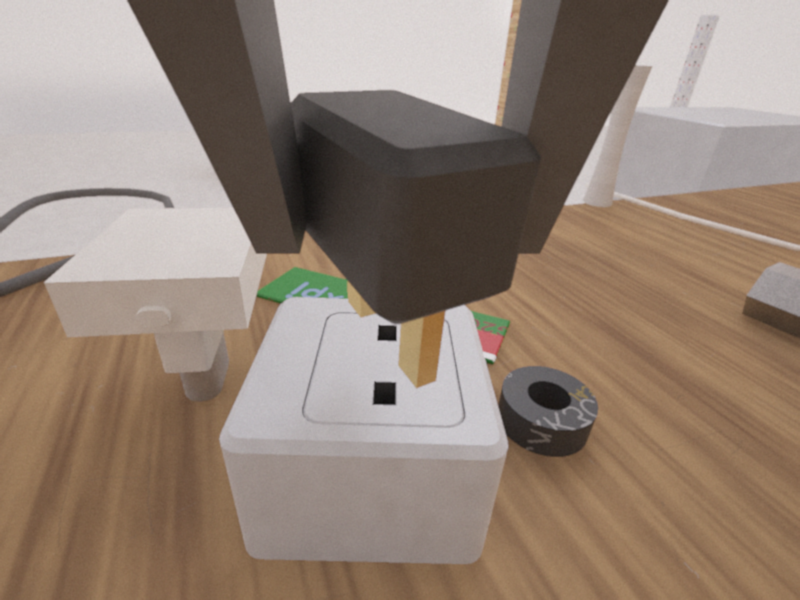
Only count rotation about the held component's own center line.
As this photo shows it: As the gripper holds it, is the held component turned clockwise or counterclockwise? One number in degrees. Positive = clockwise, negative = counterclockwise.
-29
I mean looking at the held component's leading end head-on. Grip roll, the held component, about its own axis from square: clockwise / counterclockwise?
Clockwise
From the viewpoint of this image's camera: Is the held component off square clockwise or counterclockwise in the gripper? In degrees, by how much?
Counterclockwise, 29°
